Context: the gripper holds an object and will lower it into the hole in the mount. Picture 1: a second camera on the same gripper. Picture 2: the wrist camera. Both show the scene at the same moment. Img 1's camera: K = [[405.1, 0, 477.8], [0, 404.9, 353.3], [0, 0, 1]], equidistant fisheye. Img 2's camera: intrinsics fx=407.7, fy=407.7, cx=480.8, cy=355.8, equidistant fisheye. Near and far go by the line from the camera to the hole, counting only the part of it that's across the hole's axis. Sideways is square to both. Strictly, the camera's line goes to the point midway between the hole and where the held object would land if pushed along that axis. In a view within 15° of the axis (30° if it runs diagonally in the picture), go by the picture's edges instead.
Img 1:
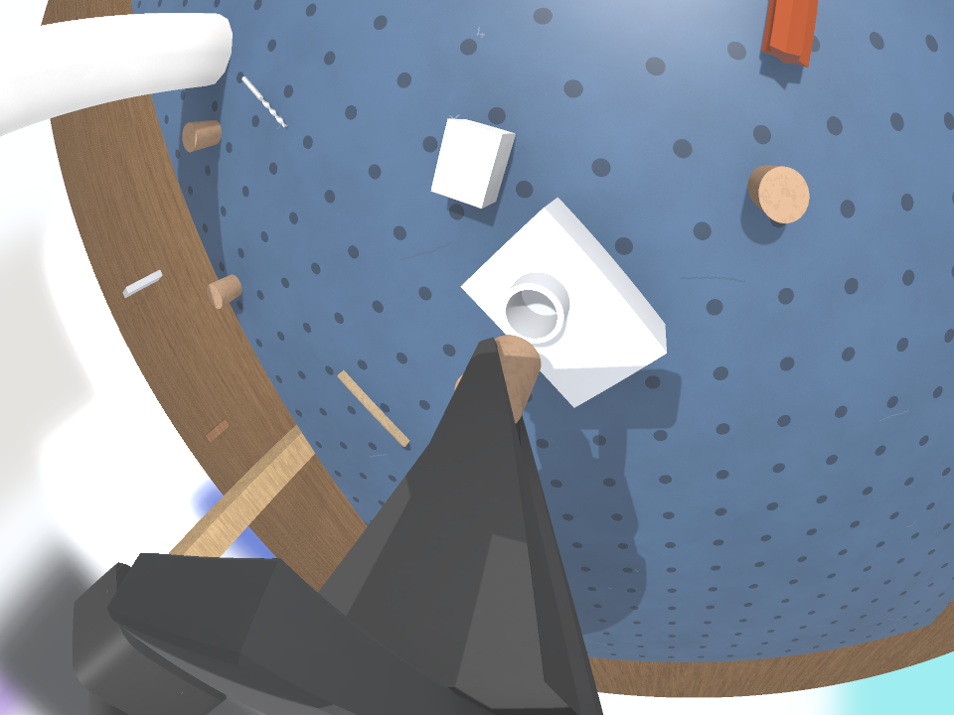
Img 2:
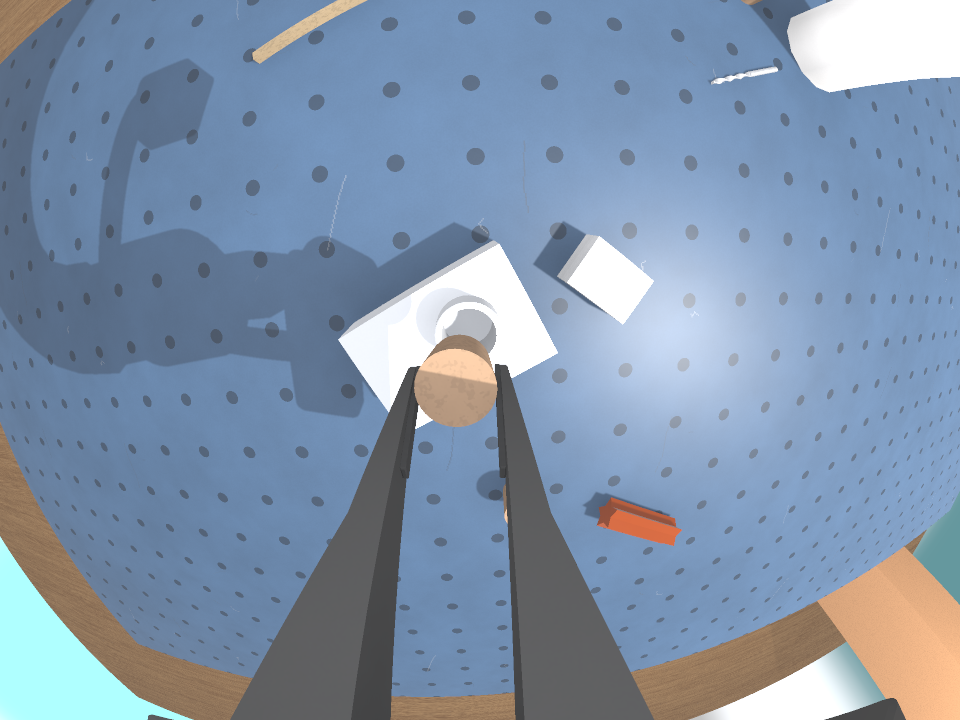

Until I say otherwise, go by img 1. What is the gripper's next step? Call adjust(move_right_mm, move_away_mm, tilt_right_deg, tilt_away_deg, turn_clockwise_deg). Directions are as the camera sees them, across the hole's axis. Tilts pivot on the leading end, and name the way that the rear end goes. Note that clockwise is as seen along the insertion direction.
adjust(-3.2, -2.1, 1, -5, 0)
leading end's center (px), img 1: (513, 359)
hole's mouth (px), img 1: (531, 314)
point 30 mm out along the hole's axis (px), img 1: (508, 350)
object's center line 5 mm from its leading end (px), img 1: (508, 367)
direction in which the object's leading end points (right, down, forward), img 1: [0.41, -0.54, 0.73]
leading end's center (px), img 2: (459, 364)
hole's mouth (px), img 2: (469, 335)
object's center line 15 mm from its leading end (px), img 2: (457, 379)
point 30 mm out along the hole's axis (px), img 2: (471, 361)
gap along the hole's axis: 30 mm
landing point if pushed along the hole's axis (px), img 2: (459, 338)
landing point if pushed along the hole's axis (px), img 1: (535, 322)
